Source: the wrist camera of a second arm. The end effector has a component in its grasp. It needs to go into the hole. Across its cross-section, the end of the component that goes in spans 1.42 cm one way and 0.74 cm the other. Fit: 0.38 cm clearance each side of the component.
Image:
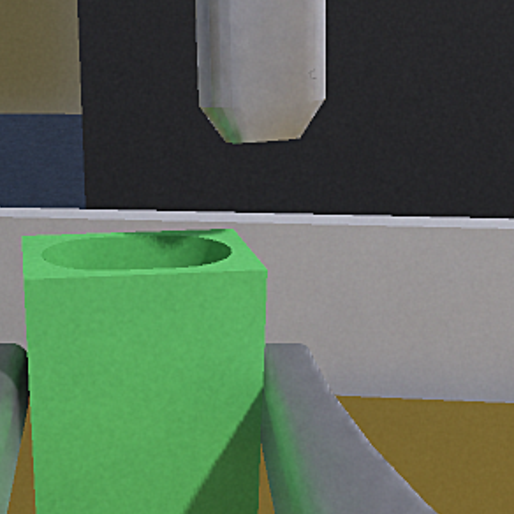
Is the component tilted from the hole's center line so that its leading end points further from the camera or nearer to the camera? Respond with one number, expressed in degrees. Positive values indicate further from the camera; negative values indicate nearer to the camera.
-3.2
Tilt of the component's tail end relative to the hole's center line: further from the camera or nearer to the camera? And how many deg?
3.2 deg further
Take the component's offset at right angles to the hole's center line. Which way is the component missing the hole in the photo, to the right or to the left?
It's missing it to the right.
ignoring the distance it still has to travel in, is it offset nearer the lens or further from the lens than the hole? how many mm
further from the lens, 2.3 mm
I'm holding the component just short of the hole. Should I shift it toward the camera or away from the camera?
I should shift it toward the camera.
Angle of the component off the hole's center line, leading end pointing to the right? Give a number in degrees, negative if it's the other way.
+2.9
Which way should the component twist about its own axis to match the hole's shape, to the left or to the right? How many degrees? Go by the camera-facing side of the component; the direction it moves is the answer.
6.5 deg left
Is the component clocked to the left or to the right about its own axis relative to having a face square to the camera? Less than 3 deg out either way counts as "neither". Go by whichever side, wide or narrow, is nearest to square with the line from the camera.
right
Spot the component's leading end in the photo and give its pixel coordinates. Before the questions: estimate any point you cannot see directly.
(263, 139)
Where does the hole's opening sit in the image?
(136, 251)
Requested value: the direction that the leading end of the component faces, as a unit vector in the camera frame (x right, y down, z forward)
[0.06, 0.94, 0.33]
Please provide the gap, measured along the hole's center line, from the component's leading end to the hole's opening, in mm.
12.3
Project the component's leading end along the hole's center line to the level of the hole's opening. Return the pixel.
(259, 247)
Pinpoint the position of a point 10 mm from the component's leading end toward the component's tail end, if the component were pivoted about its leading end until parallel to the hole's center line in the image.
(266, 44)
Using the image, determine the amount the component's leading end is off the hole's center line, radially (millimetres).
14.2
